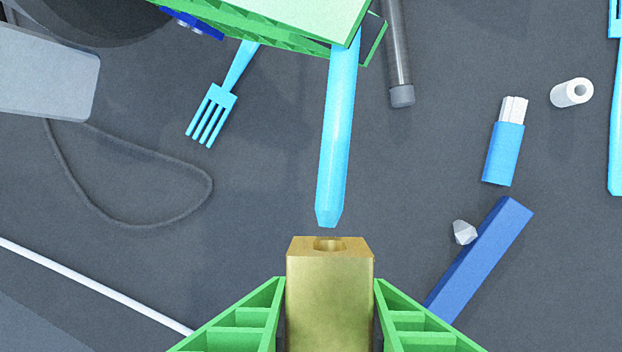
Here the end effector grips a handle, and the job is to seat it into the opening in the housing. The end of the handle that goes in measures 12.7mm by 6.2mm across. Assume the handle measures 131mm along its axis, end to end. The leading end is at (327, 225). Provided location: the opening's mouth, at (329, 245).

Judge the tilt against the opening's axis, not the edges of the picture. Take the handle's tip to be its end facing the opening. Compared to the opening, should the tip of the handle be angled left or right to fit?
Right.
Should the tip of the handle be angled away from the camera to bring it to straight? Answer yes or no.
yes
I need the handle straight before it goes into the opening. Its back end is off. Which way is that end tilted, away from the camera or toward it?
Away from the camera.
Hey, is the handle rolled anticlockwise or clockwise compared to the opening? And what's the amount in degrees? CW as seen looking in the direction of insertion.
7 deg clockwise
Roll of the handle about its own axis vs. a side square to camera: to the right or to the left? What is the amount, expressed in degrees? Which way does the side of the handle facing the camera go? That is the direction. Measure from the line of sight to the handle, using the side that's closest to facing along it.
5 deg left
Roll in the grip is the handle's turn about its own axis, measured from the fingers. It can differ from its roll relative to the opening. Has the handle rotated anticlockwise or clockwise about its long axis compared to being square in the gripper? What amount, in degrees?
13 deg anticlockwise
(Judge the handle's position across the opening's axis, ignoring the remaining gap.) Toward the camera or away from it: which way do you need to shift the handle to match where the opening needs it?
Toward
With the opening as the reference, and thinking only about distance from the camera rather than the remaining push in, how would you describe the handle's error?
Further from the camera than the target
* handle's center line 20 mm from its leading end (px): (335, 143)
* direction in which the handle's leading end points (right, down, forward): [-0.10, 0.99, -0.03]
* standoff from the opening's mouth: 4.2 mm
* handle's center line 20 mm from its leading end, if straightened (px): (328, 142)
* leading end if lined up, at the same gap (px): (329, 227)
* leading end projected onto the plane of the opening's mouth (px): (327, 243)
